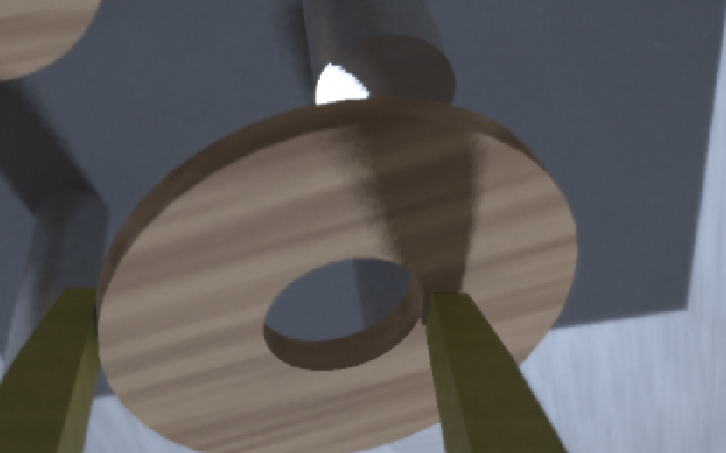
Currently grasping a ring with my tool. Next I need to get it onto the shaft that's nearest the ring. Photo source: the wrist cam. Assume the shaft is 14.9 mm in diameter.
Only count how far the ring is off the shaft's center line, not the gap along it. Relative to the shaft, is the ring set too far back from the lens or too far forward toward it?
Too far back from the lens, 12 mm.
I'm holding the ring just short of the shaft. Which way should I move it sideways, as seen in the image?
Right.
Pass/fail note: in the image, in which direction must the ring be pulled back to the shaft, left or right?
Right
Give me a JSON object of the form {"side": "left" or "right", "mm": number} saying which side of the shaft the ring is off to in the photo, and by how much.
{"side": "left", "mm": 9}
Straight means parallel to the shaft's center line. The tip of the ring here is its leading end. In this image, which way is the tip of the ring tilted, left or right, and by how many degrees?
Left, 8.5 degrees
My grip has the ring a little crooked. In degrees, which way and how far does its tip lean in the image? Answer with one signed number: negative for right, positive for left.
8.5°
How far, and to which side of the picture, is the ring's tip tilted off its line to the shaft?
8.5° to the left
